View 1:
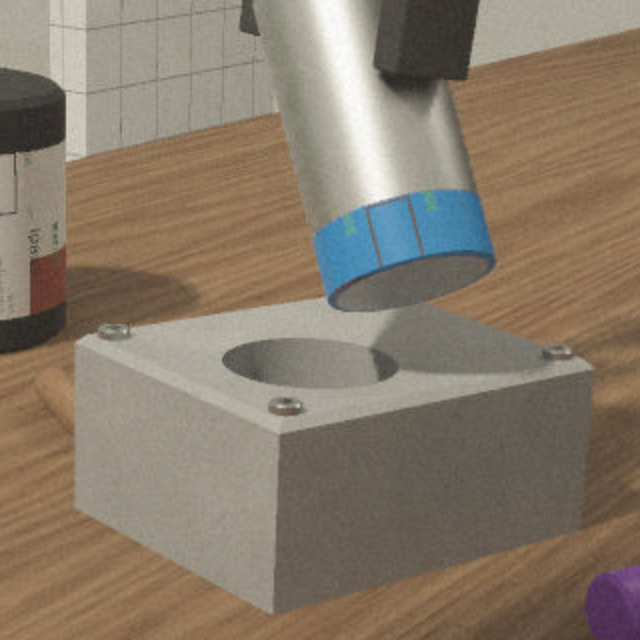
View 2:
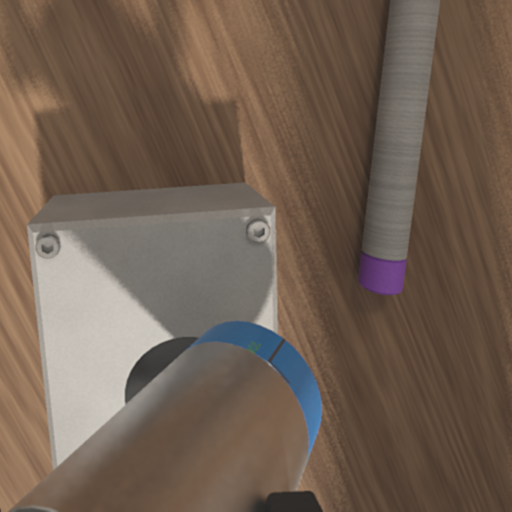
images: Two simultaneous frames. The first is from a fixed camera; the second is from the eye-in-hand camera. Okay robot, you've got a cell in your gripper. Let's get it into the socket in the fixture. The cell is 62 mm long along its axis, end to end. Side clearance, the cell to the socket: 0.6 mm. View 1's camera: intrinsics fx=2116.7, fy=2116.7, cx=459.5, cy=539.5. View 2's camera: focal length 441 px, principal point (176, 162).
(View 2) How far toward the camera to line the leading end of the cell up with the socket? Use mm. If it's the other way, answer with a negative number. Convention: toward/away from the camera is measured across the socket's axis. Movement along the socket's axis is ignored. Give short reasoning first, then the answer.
View 2: tip at (250, 389), socket at (185, 393)
View 1: tip at (412, 283), socket at (310, 362)
Let g be the gap along the axis, d the offset away from view 2's camera, and s the offset to the right in view 2
s ≈ 16.5 mm
In view 2 it looks 1.4 mm out along the axis: 0.59 g + 0.8 d - 0.08 s = 1.4
In view 1 it looks 15.7 mm out along the axis: 0.96 g - 0.22 d - 0.19 s = 15.7
Solving: g = 17.4 mm, d = -9.5 mm
=> -9.5
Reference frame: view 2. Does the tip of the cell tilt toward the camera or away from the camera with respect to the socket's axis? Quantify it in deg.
13° away
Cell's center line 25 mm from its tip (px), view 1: (380, 160)
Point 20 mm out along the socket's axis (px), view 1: (314, 261)
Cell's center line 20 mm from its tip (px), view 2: (215, 440)
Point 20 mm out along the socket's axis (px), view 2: (193, 450)
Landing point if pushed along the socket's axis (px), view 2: (235, 348)
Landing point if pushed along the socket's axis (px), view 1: (407, 372)
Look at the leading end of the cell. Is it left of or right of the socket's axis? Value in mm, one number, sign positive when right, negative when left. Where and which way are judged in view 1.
18.8
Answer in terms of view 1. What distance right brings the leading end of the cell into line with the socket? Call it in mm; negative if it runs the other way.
-18.8
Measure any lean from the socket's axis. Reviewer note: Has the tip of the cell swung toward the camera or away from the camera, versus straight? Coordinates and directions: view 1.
The tip has swung 30° toward the camera.
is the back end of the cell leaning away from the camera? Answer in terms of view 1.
yes
